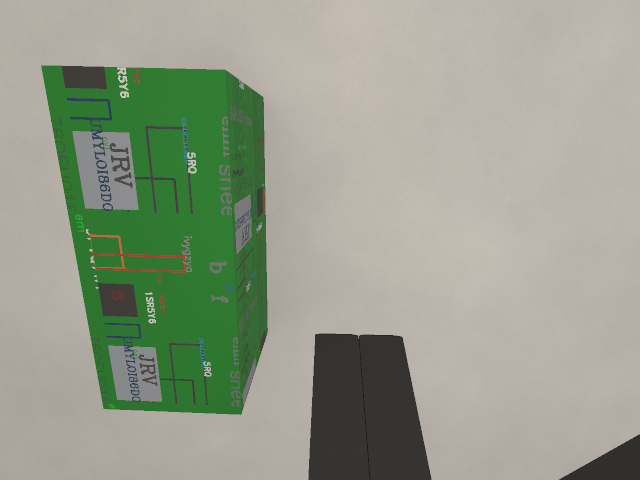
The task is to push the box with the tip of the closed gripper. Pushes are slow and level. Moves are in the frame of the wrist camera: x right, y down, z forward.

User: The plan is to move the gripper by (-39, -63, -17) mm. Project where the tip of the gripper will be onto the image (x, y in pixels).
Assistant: (217, 140)

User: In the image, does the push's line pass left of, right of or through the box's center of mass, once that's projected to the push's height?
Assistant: Right of it

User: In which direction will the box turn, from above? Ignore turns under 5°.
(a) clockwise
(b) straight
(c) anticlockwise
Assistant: c

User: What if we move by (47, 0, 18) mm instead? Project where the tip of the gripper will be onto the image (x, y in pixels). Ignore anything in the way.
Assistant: (475, 336)
